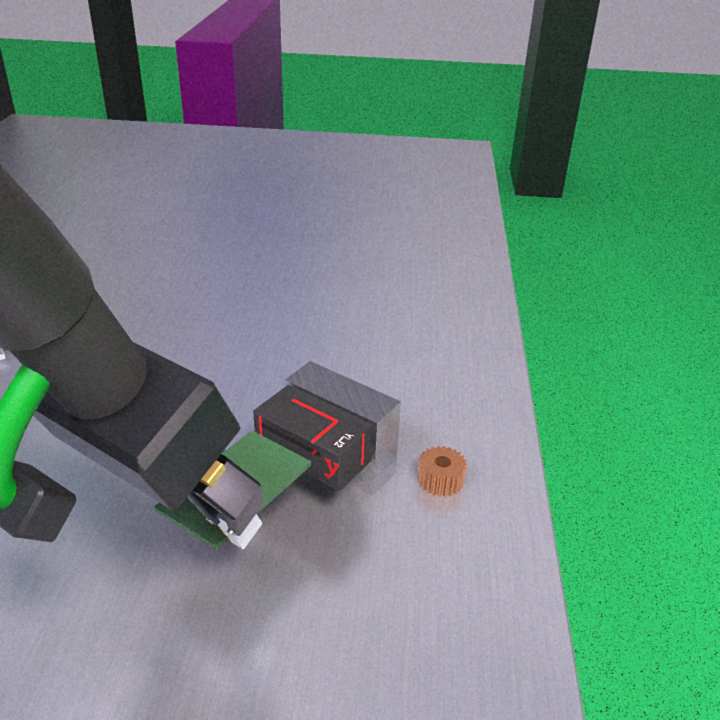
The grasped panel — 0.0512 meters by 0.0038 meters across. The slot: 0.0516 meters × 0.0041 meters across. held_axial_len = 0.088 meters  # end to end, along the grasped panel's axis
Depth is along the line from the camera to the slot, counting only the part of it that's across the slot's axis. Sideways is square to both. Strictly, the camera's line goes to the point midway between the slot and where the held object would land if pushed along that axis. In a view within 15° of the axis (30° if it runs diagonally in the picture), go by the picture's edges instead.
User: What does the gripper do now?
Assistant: It's lined up and straight, so push it straight in.
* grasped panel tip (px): (280, 447)
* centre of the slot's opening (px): (290, 439)
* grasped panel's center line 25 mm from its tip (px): (255, 468)
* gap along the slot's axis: 10 mm
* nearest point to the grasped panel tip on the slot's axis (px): (281, 447)
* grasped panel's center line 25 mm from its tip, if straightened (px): (255, 468)
